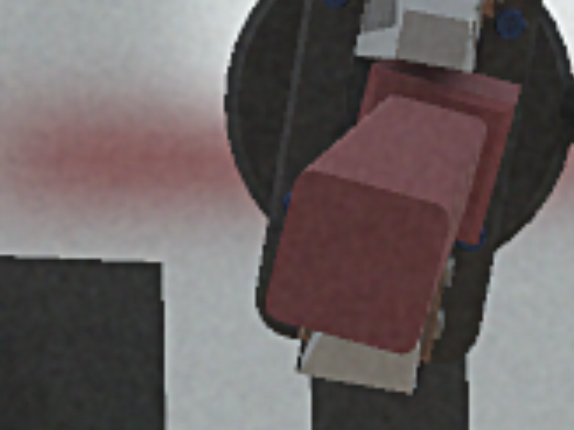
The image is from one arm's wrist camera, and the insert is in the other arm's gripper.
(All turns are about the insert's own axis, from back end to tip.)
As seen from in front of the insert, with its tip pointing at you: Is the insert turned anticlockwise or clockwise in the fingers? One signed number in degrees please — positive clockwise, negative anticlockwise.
5
